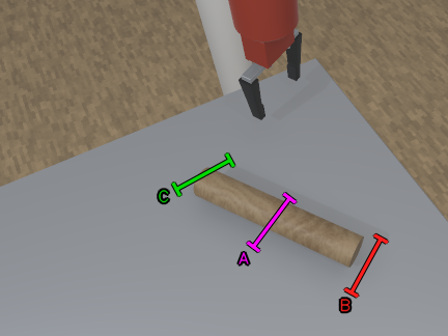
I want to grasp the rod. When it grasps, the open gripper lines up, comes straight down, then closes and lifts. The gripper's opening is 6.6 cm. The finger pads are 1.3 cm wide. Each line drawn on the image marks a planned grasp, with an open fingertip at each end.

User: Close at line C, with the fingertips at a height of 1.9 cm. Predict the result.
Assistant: It slips out as the fingers close.
